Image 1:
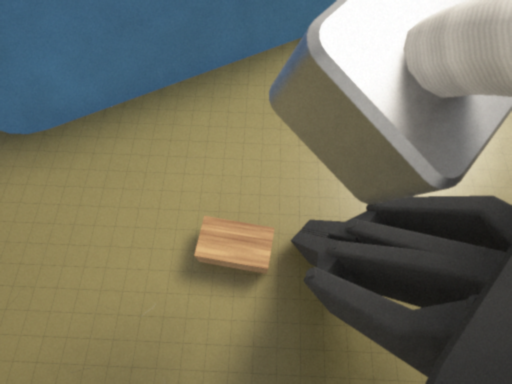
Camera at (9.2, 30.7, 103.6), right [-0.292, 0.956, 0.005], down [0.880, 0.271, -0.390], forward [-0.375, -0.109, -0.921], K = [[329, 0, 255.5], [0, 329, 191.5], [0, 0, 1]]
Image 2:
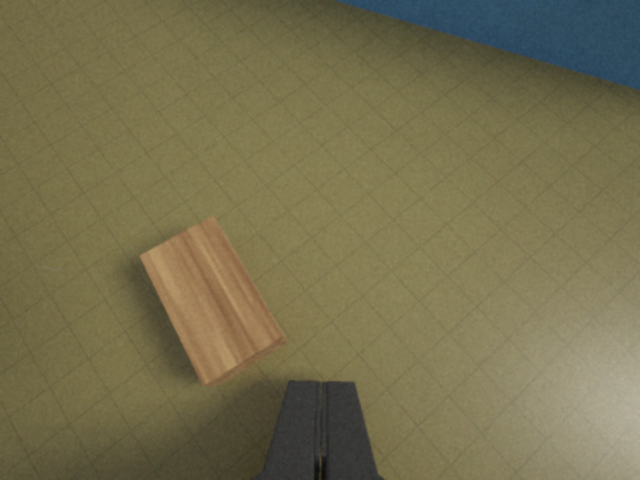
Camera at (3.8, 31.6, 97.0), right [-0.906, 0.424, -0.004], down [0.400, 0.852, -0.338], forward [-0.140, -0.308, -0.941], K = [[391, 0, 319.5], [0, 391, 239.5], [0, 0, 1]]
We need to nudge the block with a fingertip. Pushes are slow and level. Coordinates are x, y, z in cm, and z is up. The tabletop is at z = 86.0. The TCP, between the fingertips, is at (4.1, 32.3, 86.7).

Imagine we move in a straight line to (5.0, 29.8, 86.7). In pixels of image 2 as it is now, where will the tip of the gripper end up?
(249, 335)

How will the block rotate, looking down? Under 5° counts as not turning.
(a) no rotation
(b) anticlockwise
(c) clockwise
a

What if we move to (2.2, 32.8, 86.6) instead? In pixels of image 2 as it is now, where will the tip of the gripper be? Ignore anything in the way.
(401, 398)
